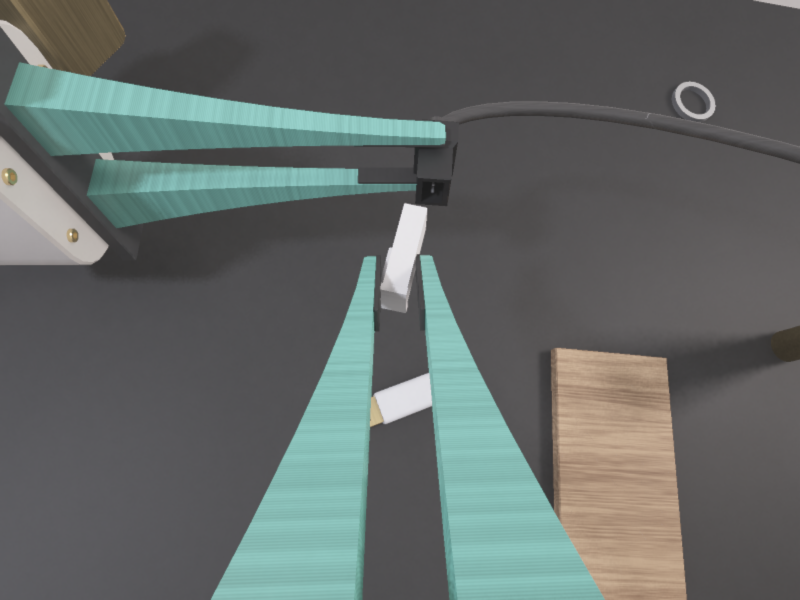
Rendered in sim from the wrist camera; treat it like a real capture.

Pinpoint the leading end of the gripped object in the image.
(415, 215)

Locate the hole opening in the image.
(432, 192)

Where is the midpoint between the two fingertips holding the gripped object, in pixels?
(398, 264)

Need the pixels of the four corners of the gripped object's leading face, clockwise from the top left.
(404, 202), (427, 207), (425, 228), (404, 223)

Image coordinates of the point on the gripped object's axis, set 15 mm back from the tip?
(404, 259)

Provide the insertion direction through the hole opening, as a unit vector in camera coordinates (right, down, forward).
[0.07, -0.92, 0.40]

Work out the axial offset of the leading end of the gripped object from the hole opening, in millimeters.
18.7 mm

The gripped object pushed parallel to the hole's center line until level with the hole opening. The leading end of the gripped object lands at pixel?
(419, 164)

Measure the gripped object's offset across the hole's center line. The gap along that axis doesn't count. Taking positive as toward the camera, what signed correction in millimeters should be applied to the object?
-14.4 mm

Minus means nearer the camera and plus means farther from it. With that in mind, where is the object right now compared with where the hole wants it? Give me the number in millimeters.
-14.4 mm

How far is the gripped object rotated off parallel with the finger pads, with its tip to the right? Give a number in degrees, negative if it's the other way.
14

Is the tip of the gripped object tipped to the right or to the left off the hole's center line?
right

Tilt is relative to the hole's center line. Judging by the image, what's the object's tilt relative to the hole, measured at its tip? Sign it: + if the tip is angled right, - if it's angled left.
9°

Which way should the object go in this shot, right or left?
It should go right.

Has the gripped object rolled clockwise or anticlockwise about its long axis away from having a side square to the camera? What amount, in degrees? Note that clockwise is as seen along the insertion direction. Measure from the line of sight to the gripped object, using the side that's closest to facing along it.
anticlockwise, 6°

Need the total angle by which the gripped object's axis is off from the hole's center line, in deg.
9°
